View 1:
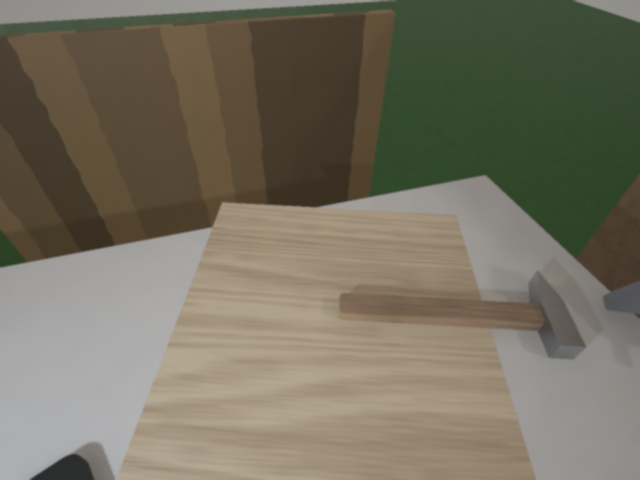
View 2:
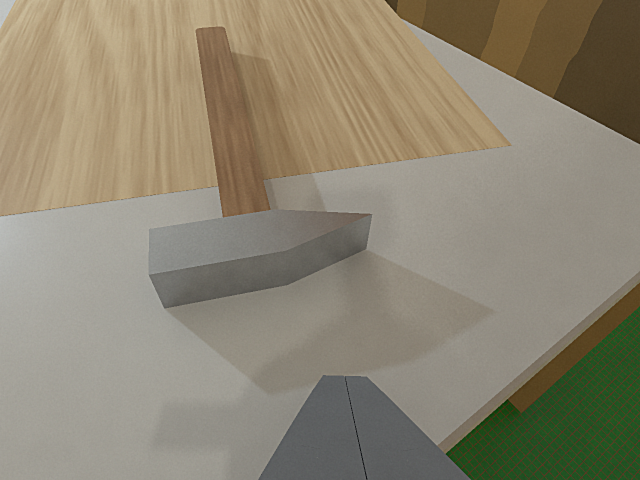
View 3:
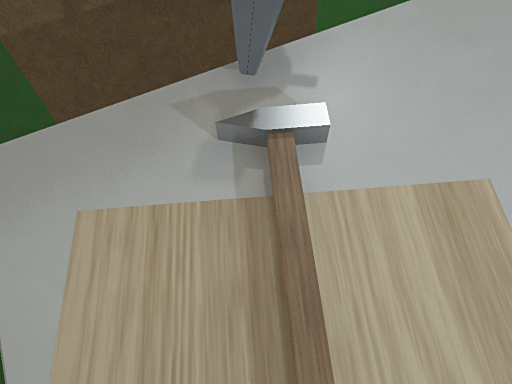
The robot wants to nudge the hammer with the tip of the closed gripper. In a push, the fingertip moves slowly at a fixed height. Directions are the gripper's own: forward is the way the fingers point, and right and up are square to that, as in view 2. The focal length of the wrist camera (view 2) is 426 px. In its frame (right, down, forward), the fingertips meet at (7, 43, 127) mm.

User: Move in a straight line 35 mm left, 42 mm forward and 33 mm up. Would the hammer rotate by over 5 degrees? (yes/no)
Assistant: no

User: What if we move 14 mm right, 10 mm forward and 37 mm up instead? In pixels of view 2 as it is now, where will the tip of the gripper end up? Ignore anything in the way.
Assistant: (394, 255)

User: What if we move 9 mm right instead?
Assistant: (374, 383)

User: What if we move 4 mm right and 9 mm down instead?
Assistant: (356, 409)

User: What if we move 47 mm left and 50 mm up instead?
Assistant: (182, 209)
